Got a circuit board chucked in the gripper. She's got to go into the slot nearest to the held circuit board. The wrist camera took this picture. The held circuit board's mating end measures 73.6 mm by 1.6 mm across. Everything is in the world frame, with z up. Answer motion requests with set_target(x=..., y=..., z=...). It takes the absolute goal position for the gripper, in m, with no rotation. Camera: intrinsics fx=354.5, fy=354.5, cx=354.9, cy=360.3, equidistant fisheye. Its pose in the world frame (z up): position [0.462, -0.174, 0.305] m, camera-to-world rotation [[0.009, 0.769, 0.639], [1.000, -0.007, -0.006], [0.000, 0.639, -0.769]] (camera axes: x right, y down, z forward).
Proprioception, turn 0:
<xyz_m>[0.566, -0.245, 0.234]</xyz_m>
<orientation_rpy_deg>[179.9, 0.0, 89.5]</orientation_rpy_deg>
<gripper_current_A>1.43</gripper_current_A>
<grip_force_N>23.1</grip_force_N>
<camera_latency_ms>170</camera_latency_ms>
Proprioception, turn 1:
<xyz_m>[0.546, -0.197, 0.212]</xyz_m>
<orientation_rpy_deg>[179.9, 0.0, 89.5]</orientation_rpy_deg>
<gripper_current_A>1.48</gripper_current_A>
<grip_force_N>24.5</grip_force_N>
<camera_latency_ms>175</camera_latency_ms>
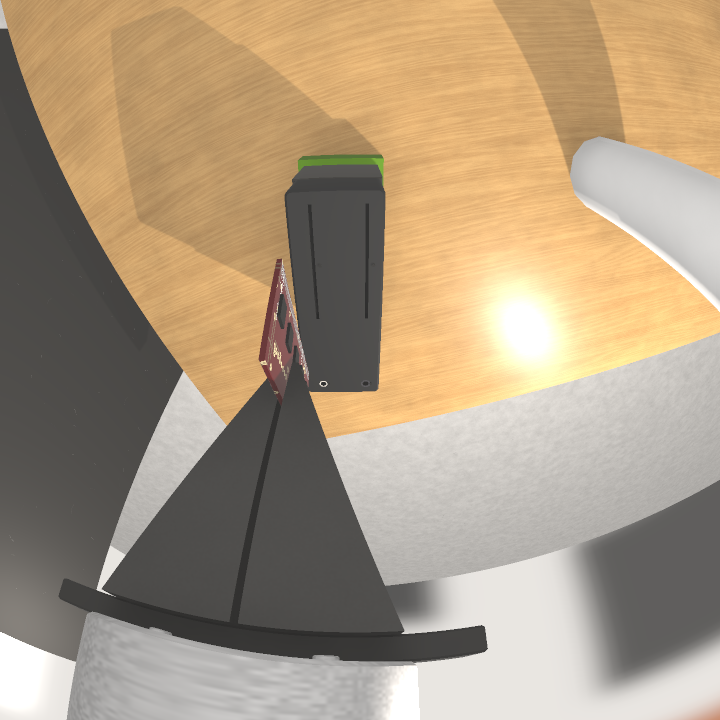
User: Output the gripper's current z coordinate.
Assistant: 0.212 m
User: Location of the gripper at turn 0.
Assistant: [0.566, -0.245, 0.234]
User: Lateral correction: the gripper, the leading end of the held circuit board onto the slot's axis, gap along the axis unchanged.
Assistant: set_target(x=0.556, y=-0.199, z=0.212)
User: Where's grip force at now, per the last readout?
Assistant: 24.5 N
